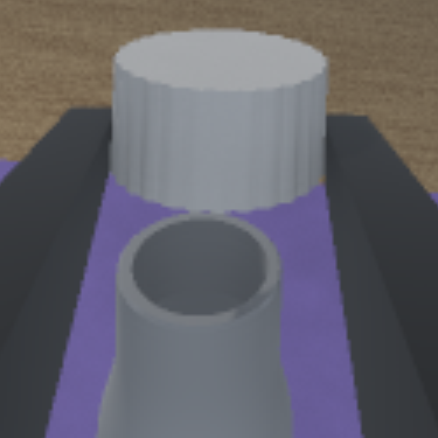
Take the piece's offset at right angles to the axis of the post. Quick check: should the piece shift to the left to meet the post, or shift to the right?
It should shift to the left.
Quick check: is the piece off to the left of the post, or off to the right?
It's off to the right.
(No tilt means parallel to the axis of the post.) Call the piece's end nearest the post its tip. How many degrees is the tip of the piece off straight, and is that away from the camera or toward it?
12.0°, toward the camera
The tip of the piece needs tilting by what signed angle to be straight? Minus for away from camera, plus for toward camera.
-12.0°
